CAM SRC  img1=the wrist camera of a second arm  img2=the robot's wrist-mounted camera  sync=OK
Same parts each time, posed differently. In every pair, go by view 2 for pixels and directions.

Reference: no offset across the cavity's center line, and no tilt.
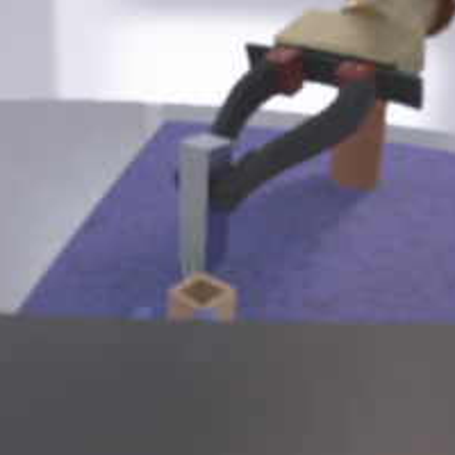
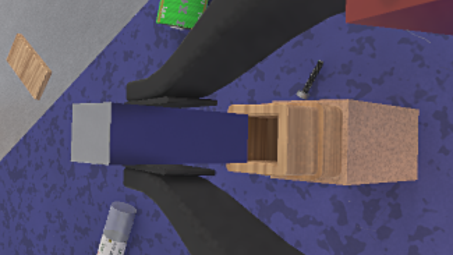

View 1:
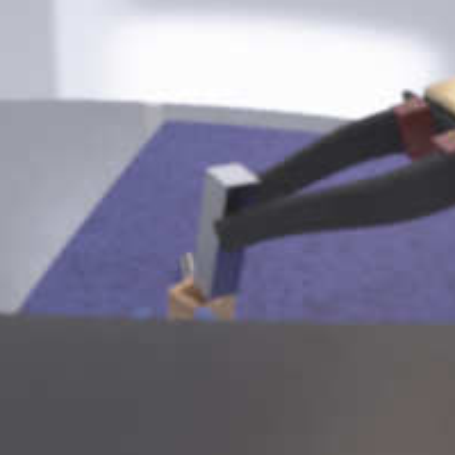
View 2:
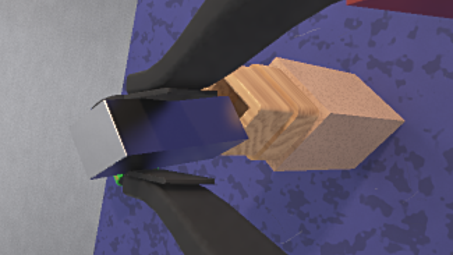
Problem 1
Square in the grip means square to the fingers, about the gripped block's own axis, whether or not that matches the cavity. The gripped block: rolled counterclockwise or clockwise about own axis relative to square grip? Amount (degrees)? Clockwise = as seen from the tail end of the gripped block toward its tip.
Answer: counterclockwise, 28°

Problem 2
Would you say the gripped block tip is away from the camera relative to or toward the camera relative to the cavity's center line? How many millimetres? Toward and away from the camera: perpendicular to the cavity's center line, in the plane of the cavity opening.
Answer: toward, 6.7 mm

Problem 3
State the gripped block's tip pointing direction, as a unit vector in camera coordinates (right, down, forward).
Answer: [0.70, -0.04, 0.71]

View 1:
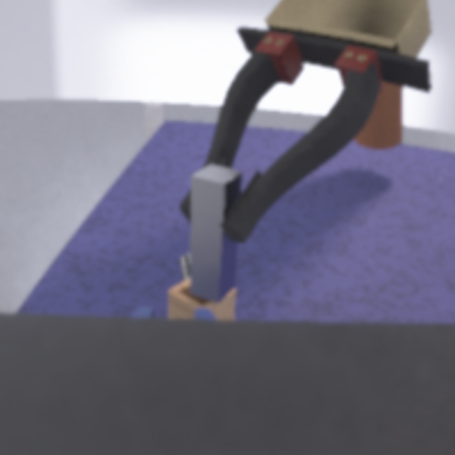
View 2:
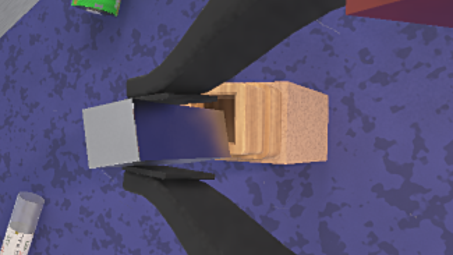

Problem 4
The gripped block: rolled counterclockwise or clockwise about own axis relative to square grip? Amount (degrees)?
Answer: counterclockwise, 11°

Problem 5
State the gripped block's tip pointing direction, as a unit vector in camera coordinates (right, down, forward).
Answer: [0.57, 0.04, 0.82]

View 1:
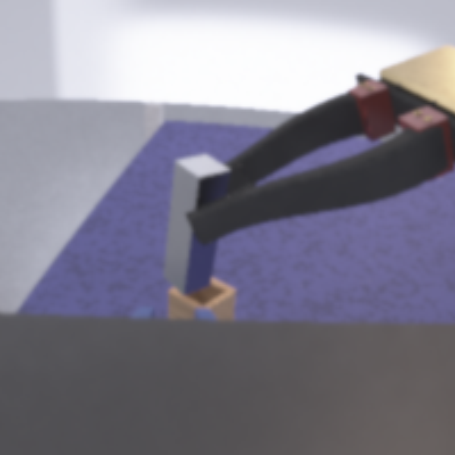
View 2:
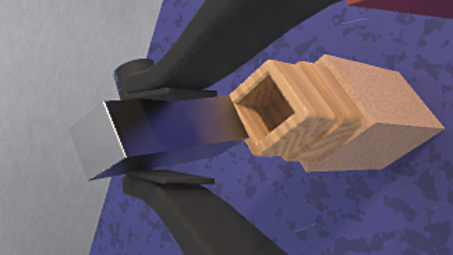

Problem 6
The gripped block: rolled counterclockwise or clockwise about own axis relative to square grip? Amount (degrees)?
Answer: counterclockwise, 27°

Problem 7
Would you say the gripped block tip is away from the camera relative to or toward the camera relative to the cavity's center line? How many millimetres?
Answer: away, 9.4 mm

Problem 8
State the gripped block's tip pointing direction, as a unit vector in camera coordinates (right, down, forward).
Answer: [0.70, -0.05, 0.71]
